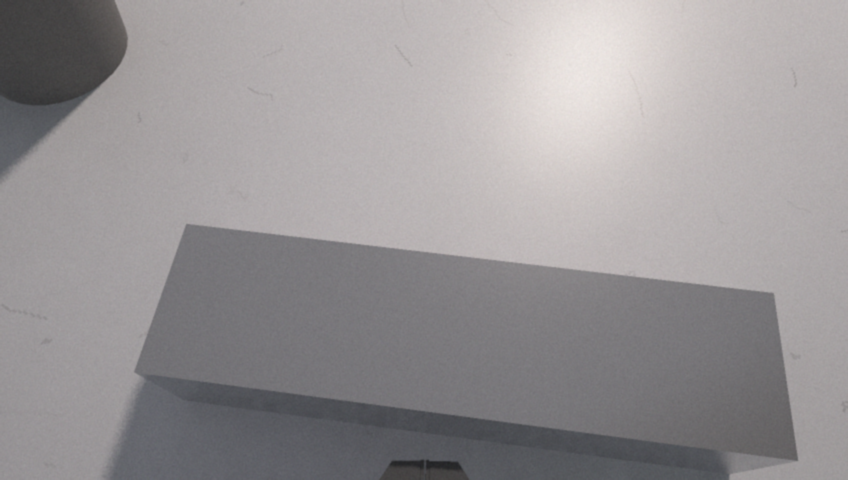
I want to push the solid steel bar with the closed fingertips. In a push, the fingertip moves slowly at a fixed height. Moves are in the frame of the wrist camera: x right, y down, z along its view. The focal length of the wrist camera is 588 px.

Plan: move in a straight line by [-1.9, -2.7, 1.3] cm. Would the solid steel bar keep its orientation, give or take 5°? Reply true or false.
false
